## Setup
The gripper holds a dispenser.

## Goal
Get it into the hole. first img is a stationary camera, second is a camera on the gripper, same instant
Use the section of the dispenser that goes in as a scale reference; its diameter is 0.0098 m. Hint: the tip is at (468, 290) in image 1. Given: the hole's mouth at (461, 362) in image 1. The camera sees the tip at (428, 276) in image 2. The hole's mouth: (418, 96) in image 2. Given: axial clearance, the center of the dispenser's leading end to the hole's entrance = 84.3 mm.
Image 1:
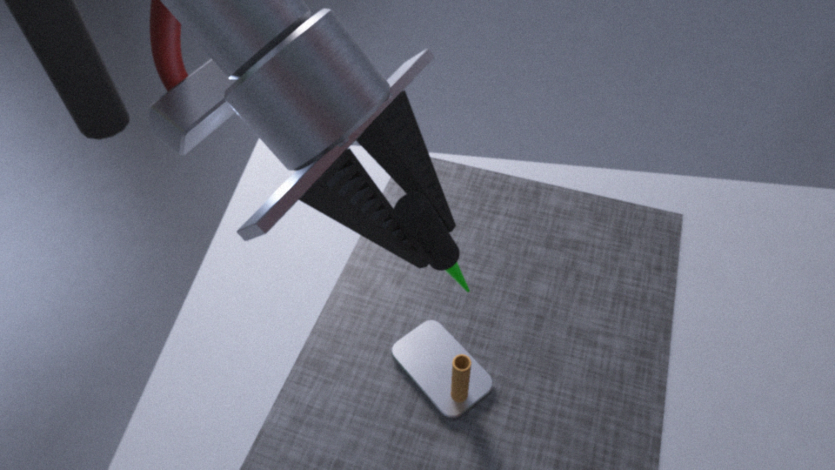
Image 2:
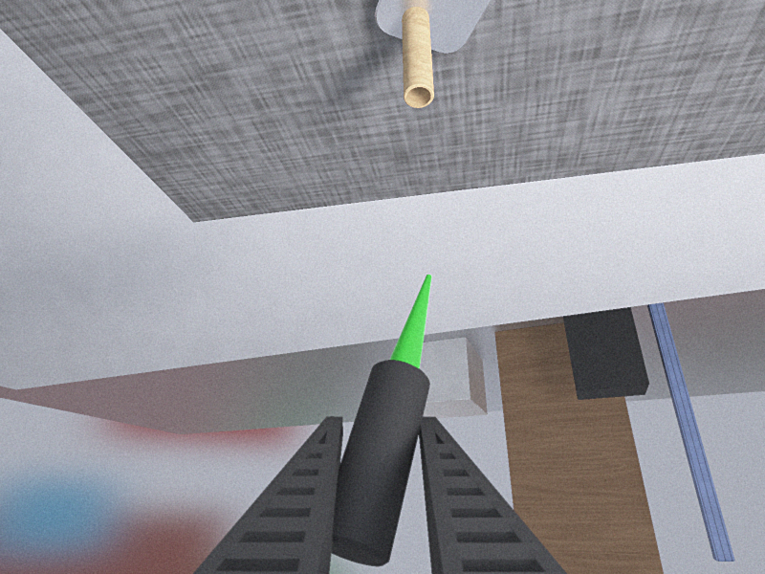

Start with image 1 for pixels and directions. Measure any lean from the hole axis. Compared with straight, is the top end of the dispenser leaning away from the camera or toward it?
Toward
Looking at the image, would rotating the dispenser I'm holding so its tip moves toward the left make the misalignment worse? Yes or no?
No
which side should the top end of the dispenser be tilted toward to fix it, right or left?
right
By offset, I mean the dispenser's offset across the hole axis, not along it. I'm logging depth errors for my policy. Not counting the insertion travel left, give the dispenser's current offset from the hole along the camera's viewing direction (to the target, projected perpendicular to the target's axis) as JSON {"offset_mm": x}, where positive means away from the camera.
{"offset_mm": 1}
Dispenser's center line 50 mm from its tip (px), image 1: (437, 246)
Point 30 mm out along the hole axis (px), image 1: (463, 340)
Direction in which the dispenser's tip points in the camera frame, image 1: [0.37, 0.52, 0.77]
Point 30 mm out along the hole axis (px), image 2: (421, 152)
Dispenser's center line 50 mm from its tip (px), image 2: (392, 406)
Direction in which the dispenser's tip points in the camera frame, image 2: [0.26, -0.73, 0.64]
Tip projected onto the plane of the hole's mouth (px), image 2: (420, 96)
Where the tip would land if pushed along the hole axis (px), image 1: (462, 361)
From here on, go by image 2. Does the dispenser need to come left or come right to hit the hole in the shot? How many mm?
Left, 1 mm
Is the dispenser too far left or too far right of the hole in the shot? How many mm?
Right, 1 mm
